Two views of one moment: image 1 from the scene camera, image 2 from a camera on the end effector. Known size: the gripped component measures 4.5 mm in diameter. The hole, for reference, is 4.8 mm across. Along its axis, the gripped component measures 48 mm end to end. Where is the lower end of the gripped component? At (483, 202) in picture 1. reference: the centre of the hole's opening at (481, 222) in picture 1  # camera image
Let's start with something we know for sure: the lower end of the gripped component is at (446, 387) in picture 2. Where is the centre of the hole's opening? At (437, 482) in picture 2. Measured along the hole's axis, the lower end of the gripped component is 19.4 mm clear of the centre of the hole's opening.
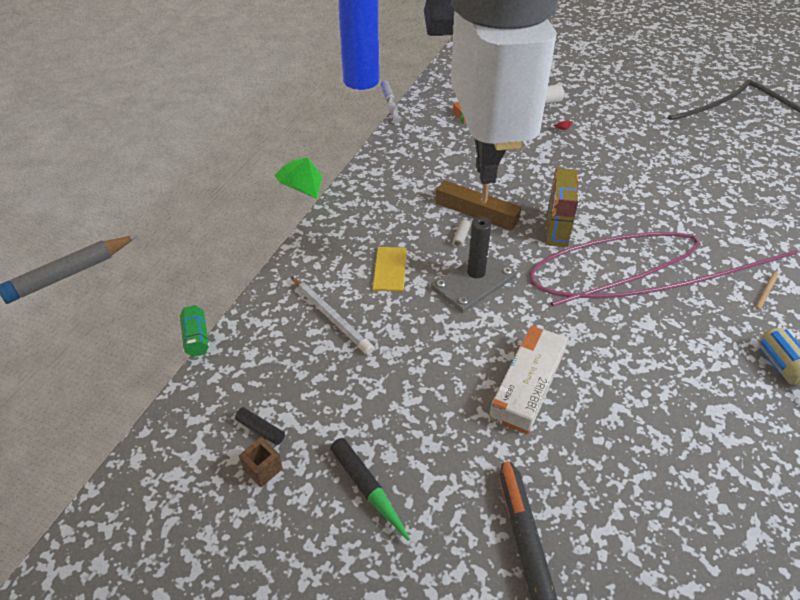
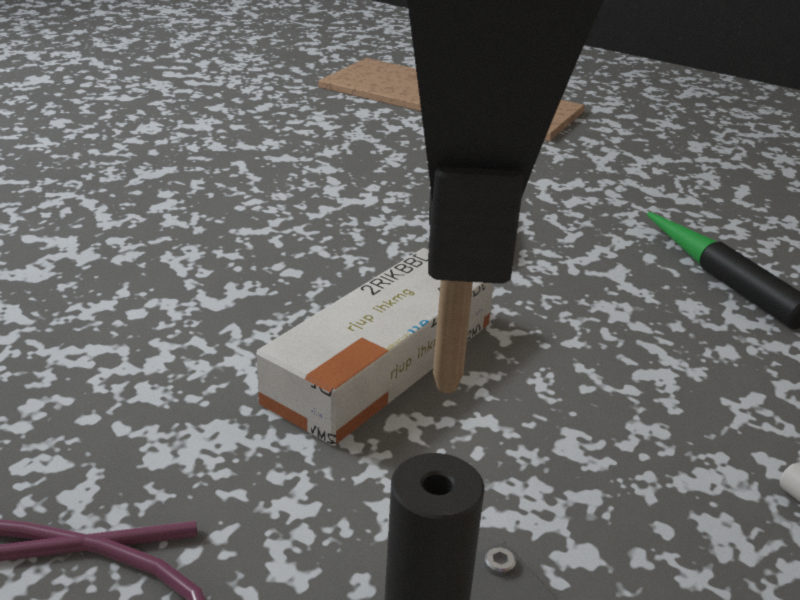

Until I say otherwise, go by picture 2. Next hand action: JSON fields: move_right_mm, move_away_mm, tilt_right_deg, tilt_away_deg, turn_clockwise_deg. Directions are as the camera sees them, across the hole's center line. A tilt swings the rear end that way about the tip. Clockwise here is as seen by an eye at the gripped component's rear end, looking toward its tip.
{"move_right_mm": 0.0, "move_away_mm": 0.0, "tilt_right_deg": 0, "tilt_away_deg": 0, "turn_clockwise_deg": 0}
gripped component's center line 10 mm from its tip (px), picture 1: (485, 191)
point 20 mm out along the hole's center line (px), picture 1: (483, 201)
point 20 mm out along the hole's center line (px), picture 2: (447, 383)
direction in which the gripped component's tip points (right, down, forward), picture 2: [-0.05, 0.85, 0.53]
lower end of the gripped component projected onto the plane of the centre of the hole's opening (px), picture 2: (437, 482)
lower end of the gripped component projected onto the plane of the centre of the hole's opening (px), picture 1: (481, 222)
